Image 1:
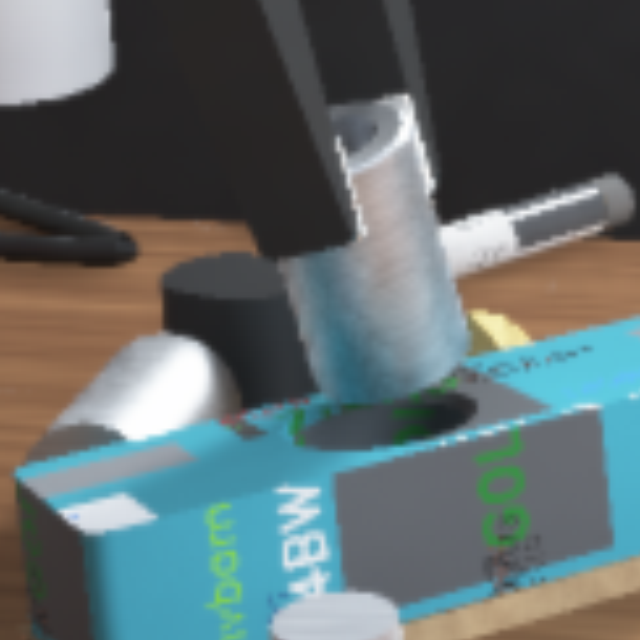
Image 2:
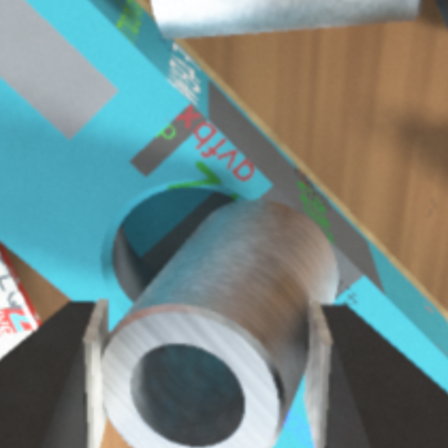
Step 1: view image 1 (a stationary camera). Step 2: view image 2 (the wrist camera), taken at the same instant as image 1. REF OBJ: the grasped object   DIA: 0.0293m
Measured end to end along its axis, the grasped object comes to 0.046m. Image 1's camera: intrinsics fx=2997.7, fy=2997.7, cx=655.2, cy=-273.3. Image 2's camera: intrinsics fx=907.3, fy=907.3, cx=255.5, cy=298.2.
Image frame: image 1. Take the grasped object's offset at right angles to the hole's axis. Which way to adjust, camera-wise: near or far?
Near.
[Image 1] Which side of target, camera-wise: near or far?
Far.
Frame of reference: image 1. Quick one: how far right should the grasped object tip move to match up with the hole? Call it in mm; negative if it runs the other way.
-3
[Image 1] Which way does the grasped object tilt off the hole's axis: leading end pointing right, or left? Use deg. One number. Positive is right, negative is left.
9
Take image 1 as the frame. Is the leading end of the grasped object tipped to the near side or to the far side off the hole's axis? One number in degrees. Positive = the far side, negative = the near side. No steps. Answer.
14
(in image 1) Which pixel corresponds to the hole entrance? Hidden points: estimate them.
(380, 418)
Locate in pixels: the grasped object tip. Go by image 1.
(392, 358)
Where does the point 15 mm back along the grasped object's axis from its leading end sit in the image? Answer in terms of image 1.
(372, 288)
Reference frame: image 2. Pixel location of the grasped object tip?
(261, 272)
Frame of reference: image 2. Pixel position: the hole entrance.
(191, 264)
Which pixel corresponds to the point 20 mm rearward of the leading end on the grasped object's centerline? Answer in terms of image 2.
(233, 318)
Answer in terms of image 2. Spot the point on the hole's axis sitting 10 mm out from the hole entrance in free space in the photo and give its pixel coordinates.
(189, 288)
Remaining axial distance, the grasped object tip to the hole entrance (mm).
7 mm
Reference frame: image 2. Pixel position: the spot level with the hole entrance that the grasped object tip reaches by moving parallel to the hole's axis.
(260, 255)
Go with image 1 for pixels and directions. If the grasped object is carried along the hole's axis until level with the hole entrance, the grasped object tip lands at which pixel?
(396, 395)
